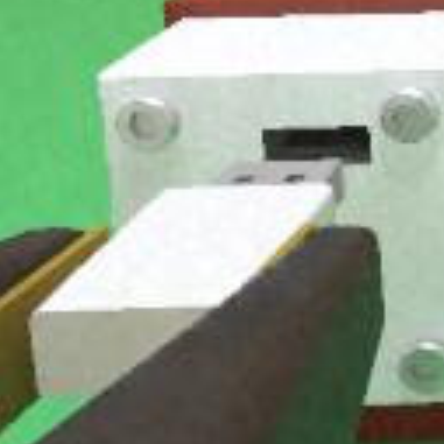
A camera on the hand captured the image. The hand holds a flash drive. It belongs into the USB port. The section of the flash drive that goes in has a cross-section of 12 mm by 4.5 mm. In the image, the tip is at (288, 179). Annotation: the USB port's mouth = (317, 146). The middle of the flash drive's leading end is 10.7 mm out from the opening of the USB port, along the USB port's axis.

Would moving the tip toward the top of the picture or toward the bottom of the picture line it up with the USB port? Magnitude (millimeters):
0 mm
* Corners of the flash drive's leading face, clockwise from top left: (230, 162), (342, 158), (346, 197), (234, 200)
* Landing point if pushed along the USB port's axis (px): (317, 147)
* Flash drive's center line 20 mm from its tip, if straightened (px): (224, 252)
